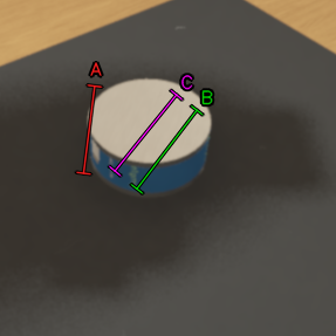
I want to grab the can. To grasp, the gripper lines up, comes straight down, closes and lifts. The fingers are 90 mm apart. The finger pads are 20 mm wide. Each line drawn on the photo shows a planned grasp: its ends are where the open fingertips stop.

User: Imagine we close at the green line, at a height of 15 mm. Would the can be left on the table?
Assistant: No.
